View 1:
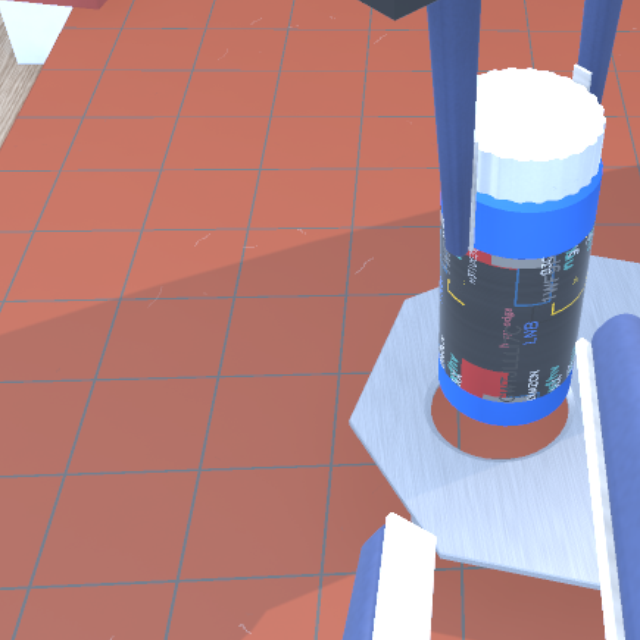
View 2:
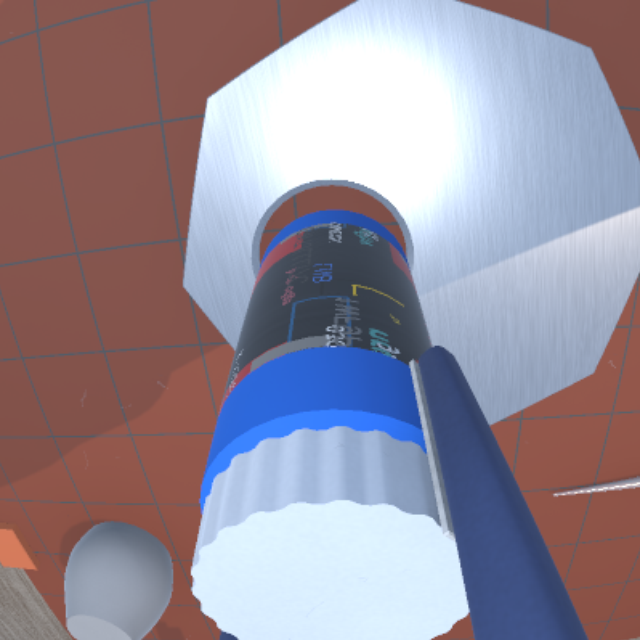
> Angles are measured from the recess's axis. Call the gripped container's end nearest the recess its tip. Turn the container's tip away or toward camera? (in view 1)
toward
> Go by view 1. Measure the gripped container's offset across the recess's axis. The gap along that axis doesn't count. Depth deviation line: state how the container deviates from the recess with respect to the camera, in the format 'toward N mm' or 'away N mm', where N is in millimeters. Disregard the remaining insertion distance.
toward 1.1 mm
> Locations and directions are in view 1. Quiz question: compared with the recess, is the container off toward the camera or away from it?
Toward it
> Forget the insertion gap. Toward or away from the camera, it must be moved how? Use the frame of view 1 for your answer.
Away from the camera
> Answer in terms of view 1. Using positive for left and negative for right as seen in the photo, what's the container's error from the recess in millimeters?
-1.2 mm
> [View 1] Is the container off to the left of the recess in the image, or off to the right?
It's off to the right.
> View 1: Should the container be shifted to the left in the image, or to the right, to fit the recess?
It should be shifted to the left.
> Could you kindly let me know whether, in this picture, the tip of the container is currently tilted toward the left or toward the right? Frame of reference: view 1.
The tip is tilted toward the left.
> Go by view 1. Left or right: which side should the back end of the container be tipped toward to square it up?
Left
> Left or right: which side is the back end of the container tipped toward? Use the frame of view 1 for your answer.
Right
